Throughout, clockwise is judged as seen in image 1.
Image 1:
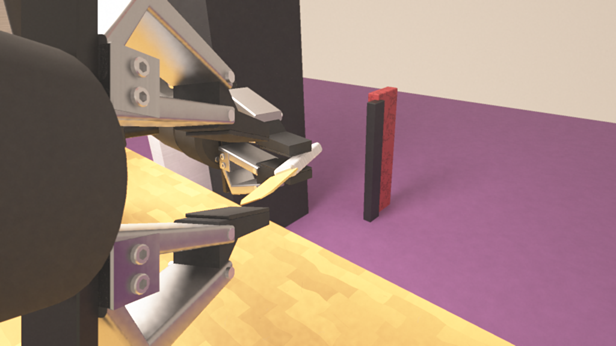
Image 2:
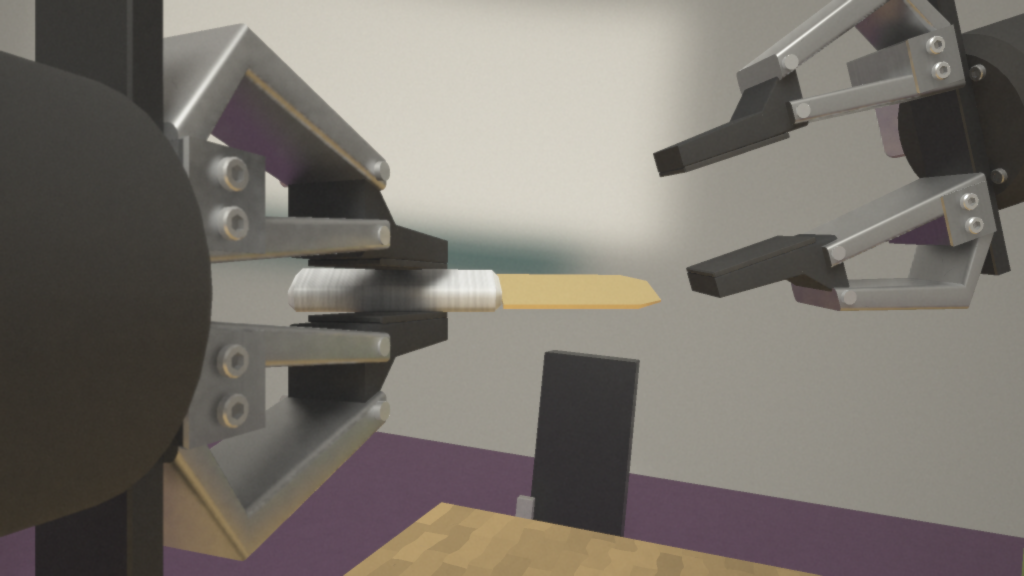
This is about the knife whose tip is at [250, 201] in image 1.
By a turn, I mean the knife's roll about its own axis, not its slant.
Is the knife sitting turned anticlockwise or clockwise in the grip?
Anticlockwise
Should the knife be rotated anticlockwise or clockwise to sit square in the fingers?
Clockwise
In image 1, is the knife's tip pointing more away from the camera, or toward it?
Toward
